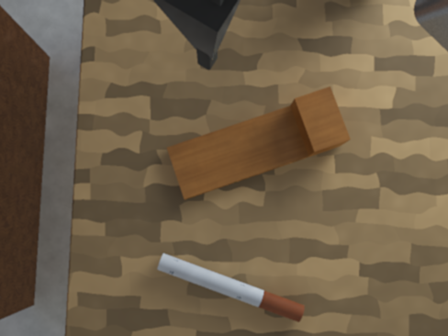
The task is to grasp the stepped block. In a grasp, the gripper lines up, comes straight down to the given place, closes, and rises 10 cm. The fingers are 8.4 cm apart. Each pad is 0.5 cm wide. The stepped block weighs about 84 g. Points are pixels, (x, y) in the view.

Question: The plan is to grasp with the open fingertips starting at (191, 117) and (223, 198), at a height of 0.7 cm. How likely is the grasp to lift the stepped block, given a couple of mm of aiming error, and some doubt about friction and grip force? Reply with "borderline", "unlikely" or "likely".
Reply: likely
